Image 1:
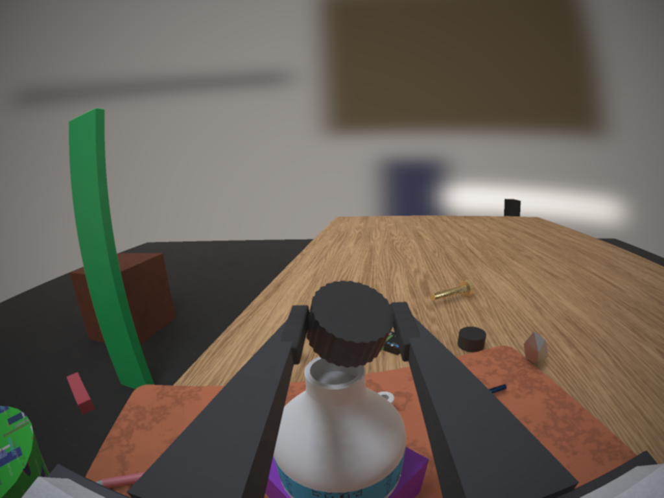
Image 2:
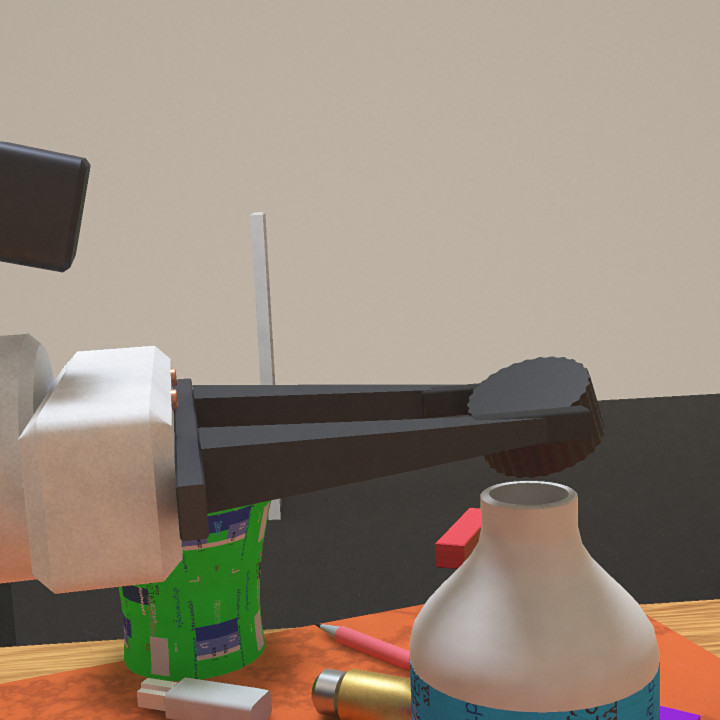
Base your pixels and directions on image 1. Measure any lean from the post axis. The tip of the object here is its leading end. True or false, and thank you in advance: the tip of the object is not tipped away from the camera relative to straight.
False

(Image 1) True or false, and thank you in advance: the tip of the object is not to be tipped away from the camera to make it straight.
True

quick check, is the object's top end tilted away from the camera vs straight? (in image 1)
no

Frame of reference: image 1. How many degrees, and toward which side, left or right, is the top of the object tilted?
13 degrees, right

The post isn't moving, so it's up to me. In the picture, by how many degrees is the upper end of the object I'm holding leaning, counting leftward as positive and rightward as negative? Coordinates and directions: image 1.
-13°

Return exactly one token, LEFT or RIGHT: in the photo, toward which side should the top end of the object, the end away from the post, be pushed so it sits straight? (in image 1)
LEFT

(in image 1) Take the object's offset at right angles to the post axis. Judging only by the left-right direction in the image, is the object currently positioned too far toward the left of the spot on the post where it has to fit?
No

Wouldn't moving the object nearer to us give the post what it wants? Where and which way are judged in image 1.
Yes

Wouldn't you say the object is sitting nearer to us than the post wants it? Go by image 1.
No

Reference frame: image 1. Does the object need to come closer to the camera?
Yes.
